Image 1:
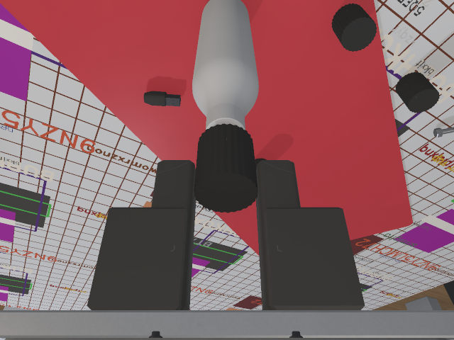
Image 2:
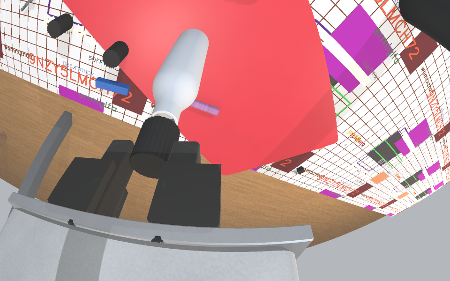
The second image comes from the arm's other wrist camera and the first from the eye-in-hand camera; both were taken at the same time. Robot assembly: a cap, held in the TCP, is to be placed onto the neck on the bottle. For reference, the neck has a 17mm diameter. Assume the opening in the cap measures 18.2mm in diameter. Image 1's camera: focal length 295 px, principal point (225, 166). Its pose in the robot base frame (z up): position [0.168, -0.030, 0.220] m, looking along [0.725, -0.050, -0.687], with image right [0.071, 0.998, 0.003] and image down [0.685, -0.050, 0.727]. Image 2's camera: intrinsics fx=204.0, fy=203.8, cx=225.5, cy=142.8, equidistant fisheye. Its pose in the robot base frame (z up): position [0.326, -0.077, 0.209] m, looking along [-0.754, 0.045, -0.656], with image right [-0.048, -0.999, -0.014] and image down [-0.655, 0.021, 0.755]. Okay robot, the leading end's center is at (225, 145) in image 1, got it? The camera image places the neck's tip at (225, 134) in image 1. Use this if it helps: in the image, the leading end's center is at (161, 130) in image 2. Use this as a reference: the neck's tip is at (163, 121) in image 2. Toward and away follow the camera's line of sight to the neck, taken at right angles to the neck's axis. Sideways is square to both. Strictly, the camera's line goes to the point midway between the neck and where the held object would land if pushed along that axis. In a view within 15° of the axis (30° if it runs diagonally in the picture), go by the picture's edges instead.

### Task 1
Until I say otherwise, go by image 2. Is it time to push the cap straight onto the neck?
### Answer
Yes. It's lined up and straight, so push it straight on.
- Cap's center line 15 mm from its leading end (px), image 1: (225, 172)
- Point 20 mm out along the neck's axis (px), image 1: (225, 169)
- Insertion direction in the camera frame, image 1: [0.00, -0.73, 0.69]
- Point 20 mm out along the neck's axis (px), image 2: (155, 147)
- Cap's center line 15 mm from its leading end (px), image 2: (154, 151)
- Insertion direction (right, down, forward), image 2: [0.01, -0.76, 0.66]
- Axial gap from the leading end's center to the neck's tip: 6.9 mm
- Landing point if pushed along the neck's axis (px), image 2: (163, 122)
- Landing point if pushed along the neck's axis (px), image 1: (225, 134)
